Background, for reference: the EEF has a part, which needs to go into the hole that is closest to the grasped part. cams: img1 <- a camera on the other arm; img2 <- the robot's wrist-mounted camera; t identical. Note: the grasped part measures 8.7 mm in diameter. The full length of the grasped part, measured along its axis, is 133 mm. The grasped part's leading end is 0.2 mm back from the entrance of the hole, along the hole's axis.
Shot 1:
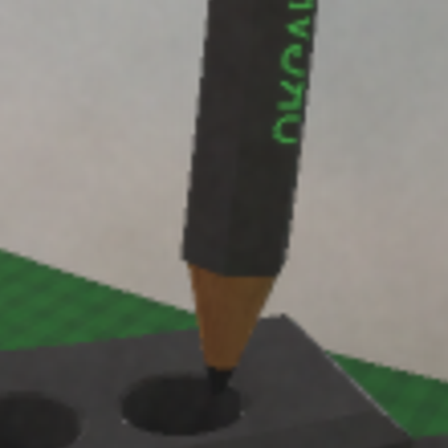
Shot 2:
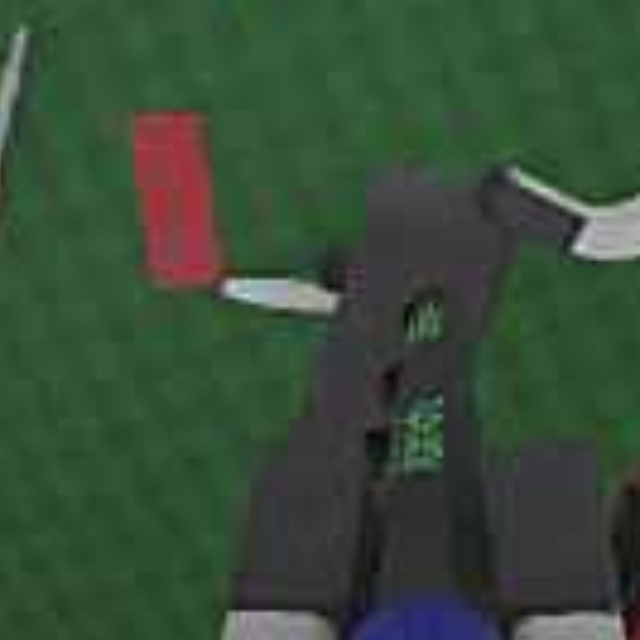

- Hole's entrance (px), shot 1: (182, 401)
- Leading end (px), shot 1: (216, 393)
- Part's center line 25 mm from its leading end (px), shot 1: (255, 88)
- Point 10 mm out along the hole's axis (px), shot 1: (180, 288)
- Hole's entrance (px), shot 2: (434, 320)
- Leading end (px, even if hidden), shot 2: (438, 305)
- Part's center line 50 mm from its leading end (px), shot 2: (435, 379)
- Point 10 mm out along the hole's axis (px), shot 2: (431, 341)
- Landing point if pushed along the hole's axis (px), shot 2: (438, 304)
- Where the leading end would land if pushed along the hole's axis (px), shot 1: (216, 395)
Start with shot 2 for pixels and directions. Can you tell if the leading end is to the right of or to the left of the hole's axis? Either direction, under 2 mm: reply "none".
none
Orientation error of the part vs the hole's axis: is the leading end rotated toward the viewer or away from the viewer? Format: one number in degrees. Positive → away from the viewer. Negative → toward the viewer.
8
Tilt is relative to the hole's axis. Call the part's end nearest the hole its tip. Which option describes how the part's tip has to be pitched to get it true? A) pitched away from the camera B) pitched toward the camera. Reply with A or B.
B
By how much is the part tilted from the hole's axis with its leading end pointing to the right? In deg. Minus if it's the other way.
-1
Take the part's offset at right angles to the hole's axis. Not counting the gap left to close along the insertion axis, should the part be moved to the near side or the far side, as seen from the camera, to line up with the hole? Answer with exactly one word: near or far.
far
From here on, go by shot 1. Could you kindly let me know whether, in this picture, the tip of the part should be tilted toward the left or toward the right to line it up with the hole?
The tip should be tilted toward the right.
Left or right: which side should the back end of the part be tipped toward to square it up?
Left
